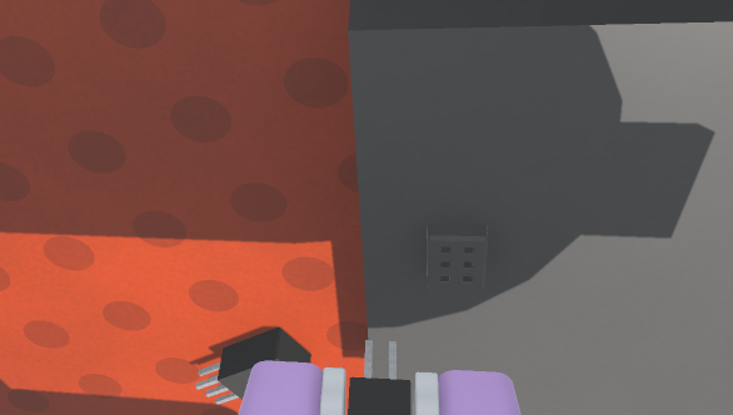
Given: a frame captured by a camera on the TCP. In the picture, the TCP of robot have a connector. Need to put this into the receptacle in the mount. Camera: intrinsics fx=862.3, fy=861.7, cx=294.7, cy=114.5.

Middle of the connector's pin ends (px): [380, 359]
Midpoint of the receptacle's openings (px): [456, 265]
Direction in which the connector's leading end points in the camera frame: [0.10, -0.54, 0.83]
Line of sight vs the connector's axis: 49 degrees
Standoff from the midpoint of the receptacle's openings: 10.1 mm
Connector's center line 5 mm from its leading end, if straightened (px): [379, 400]
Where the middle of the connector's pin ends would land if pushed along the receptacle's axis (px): [382, 286]
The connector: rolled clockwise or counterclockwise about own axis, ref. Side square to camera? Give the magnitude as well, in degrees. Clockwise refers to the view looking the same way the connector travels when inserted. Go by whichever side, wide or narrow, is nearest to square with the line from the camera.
0 degrees
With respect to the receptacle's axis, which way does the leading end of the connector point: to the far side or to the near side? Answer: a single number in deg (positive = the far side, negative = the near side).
8
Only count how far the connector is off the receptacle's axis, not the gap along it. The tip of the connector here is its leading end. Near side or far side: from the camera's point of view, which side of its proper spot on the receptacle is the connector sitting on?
Far side
